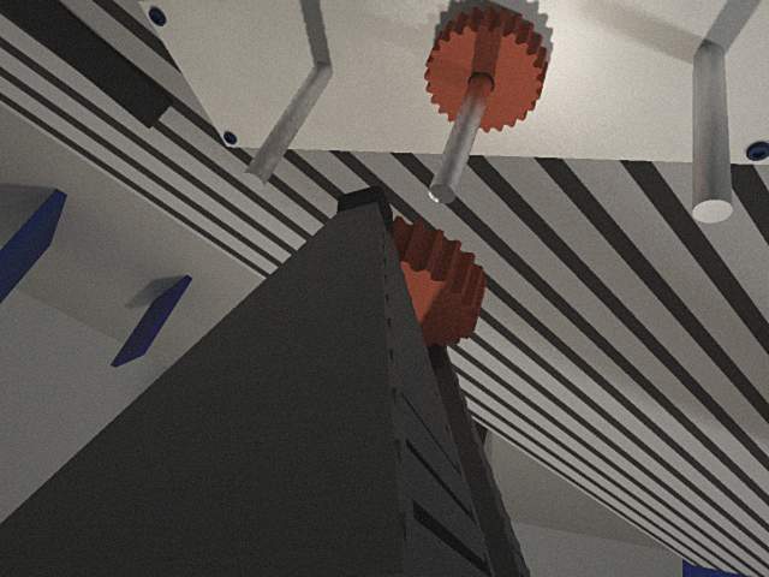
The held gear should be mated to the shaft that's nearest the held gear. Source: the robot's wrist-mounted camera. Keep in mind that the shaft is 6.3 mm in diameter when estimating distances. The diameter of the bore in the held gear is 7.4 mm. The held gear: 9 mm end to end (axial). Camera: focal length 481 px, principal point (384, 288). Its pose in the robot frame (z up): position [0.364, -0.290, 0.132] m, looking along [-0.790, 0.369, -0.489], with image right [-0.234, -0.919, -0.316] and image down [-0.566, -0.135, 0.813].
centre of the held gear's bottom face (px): (408, 268)
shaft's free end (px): (441, 194)
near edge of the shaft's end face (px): (445, 185)
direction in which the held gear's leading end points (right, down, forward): [0.32, -0.81, 0.49]
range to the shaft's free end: 11.4 cm
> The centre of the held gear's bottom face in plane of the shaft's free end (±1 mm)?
no
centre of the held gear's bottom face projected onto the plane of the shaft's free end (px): (437, 191)
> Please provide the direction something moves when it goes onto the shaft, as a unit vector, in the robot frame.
[0.00, 0.00, -1.00]
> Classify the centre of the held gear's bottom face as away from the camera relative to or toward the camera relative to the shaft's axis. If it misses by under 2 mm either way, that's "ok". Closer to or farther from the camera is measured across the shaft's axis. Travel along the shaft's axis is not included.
ok
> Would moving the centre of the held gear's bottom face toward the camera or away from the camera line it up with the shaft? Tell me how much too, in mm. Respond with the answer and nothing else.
0 mm
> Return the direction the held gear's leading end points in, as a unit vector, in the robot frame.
[0.00, 0.00, -1.00]
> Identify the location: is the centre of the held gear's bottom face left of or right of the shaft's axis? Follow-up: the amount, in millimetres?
left, 1 mm
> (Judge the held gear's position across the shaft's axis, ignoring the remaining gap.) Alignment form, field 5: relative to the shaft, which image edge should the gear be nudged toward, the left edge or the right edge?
Right edge
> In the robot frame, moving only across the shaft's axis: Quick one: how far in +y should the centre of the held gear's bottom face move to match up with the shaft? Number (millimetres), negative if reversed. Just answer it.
-1
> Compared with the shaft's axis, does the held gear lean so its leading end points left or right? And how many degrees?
0 degrees
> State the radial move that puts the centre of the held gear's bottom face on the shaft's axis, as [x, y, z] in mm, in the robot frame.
[-0.9, -1.0, 0.0]
